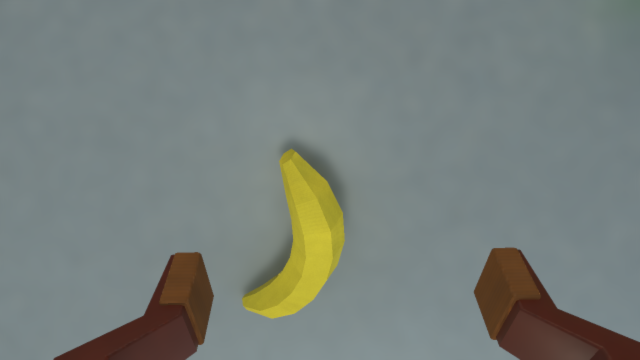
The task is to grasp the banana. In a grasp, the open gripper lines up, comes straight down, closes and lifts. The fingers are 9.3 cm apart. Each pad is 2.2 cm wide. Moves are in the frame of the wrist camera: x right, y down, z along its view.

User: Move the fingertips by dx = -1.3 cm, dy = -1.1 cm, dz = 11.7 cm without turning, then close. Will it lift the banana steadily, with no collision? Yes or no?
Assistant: Yes

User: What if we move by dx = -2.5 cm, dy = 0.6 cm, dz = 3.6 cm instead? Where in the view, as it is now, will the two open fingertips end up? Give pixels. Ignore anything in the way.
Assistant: (173, 269) and (390, 266)

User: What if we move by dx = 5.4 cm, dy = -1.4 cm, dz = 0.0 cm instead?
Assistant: (368, 234) and (639, 230)

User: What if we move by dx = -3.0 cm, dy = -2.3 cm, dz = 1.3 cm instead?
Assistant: (136, 205) and (386, 201)

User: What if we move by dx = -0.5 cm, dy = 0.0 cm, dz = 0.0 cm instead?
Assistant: (194, 275) and (467, 271)

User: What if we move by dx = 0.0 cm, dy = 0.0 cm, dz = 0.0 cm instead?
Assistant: (208, 274) and (481, 270)

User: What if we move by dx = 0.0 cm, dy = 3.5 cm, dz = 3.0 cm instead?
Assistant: (228, 342) and (452, 338)

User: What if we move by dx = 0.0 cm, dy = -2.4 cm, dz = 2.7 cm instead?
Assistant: (226, 200) and (454, 197)

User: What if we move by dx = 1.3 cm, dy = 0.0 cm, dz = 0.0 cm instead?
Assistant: (247, 275) and (519, 271)
